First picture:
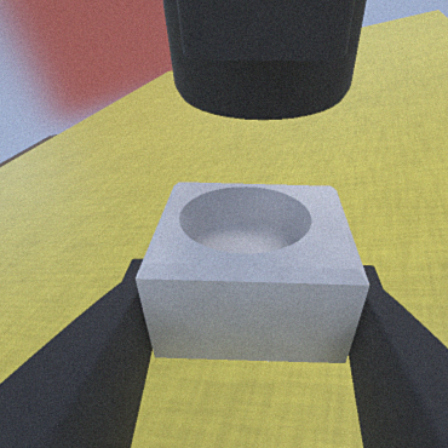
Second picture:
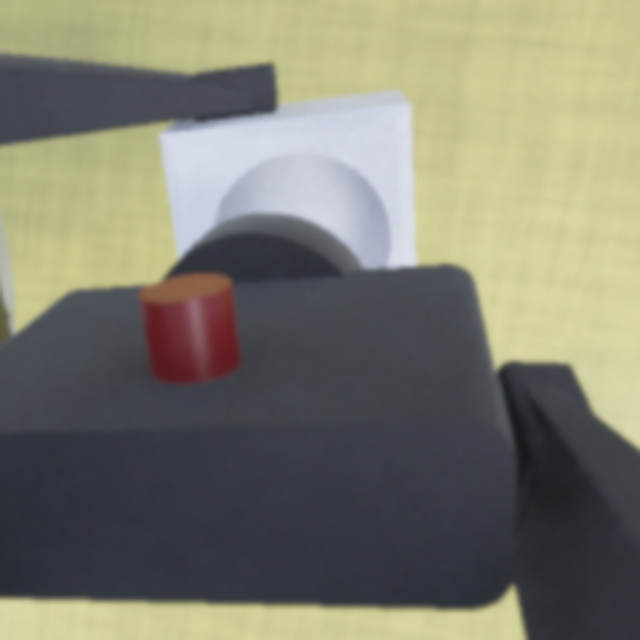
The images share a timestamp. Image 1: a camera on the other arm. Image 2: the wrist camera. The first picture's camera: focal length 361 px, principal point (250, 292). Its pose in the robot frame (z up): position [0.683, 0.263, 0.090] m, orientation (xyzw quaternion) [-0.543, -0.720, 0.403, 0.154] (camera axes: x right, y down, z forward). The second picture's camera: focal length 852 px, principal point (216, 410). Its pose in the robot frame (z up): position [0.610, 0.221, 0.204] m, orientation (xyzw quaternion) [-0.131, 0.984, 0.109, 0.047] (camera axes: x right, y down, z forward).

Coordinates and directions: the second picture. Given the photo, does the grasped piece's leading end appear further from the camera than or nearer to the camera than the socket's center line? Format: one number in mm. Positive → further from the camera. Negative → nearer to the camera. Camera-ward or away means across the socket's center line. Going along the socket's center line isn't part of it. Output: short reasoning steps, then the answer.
The second picture: leading end at (271, 314), socket at (300, 245)
The first picture: leading end at (262, 87), socket at (245, 215)
Let g be the gap along the axis, d the offset away from the second picture's camera, and s the offset to the right in the second picture
s ≈ -3.2 mm
In the second picture it looks 10.5 mm out along the axis: 0.25 g + 0.97 d + 0.04 s = 10.5
In the first picture it looks 22.9 mm out along the axis: 0.87 g - 0.12 d + 0.47 s = 22.9
Solving: g = 28.5 mm, d = 3.6 mm
Answer: +3.6
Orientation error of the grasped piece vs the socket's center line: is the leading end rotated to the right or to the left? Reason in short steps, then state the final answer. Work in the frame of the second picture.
Leading end at (271, 314)
50 mm back along its center line: (195, 474)
If it were straight, that would be at (244, 481)
The difference has a component of 49.5 px to the left
At about 10.2 px/mm, that's 49.5 / 10.2 = 4.9 mm
Its rear end leans asin(4.9 / 50) = 6° that way, so its leading end points to the right
Answer: right
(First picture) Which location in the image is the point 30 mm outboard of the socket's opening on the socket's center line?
(247, 73)
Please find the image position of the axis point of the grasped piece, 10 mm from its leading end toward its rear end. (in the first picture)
(263, 20)
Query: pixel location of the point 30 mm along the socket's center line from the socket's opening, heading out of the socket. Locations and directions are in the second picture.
(295, 296)
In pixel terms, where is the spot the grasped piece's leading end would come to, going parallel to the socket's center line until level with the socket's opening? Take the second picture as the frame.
(279, 263)
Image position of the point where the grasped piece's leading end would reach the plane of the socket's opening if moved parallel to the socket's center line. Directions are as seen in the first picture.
(257, 224)
